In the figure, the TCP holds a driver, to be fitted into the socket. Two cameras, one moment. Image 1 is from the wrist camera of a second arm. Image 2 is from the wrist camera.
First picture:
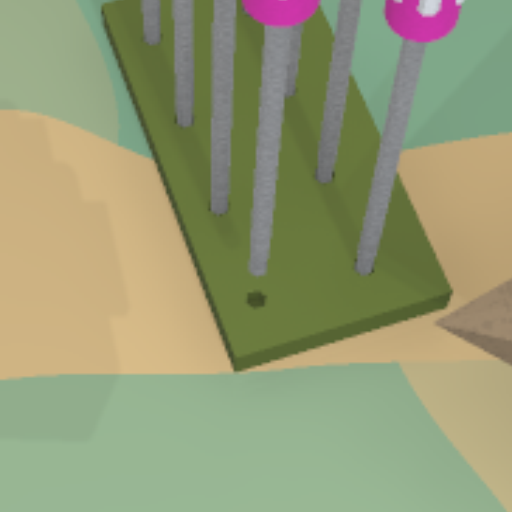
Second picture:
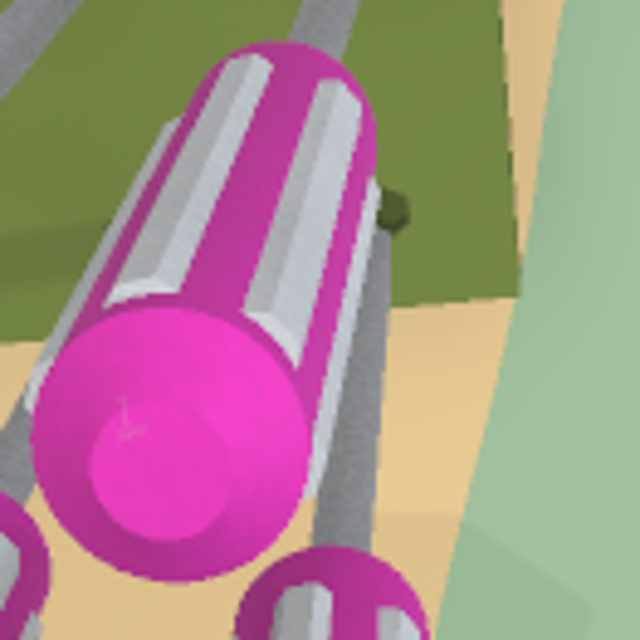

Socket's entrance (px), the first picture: [256, 298]
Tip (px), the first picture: [258, 268]
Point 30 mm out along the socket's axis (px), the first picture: [262, 225]
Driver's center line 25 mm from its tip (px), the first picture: [263, 207]
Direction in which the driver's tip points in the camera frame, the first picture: [0.06, 0.39, 0.92]
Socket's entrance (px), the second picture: [386, 213]
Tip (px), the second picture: [371, 245]
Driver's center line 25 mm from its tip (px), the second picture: [362, 329]
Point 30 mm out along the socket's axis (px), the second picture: [369, 306]
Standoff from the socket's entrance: 11.6 mm
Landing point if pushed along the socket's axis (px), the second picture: [378, 212]
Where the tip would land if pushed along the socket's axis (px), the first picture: [255, 295]

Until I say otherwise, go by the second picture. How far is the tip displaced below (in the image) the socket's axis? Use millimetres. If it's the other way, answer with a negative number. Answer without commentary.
-0.1

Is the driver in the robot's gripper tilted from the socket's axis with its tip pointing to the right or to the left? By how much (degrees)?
1° left

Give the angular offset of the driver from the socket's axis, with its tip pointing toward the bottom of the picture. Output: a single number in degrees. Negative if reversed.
0

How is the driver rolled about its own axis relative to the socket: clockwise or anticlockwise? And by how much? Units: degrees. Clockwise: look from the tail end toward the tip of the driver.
1° clockwise
